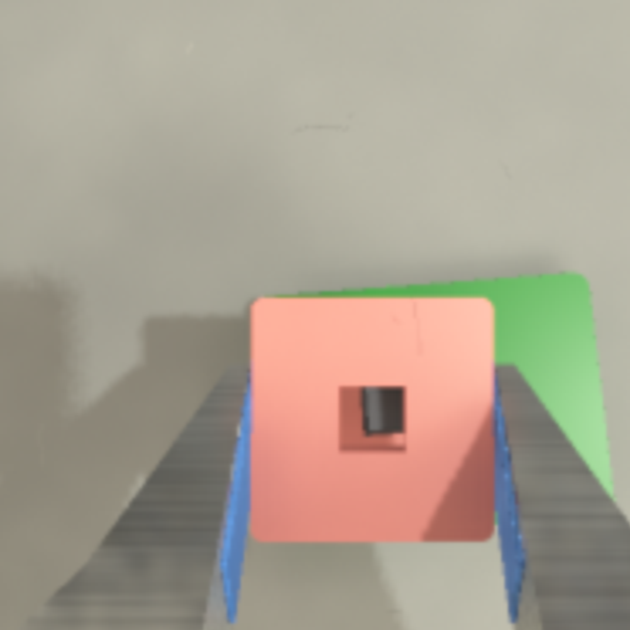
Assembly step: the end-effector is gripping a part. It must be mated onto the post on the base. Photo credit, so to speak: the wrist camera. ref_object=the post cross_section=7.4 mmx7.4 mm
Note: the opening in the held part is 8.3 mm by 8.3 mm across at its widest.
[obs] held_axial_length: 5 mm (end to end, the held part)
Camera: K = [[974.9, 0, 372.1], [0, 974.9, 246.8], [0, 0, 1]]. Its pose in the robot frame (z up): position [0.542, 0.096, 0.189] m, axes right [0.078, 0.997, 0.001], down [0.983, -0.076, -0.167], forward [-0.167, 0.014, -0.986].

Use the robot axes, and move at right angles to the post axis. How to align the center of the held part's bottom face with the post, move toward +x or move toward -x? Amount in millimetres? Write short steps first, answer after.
Move to the right ≈ 2.2 mm, along [0.08, 1.00, 0.00]
Move toward the bottom of the picture ≈ -1.0 mm, along [1.00, -0.08, 0.00]
x: 2.2 × 0.08 + -1.0 × 1.0 = -0.8 mm
Answer: -x, 0.8 mm

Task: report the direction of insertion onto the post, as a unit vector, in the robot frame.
[0.00, 0.00, -1.00]

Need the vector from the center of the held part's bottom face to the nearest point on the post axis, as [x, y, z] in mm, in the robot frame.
[-0.8, 2.3, 0.0]

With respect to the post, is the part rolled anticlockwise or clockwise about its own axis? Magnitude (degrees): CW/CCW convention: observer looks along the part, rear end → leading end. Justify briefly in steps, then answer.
Across its leading end, its midline runs from (256, 413) to (488, 413)
Matched to the post, that would run from (257, 422) to (488, 404)
So it's rolled about 4° clockwise
Answer: Clockwise, 4°

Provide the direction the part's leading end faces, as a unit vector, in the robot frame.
[-0.13, 0.01, -0.99]

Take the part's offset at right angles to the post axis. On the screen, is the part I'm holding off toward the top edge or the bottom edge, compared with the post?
bottom

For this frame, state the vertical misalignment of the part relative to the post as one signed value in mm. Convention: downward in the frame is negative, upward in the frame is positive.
-1.0 mm

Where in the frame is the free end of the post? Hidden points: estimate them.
(389, 406)

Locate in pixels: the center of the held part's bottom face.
(372, 413)

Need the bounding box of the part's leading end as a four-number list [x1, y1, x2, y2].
[256, 297, 489, 531]

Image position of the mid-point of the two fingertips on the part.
(372, 388)

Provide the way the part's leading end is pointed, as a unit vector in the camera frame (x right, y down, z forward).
[0.00, 0.04, 1.00]

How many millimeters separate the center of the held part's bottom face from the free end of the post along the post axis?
Unclear from nearly end-on: probably 0 to 10 mm. A side view would settle it.

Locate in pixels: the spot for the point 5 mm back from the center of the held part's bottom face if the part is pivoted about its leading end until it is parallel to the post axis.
(372, 413)

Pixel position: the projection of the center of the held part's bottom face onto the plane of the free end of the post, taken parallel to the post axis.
(372, 413)
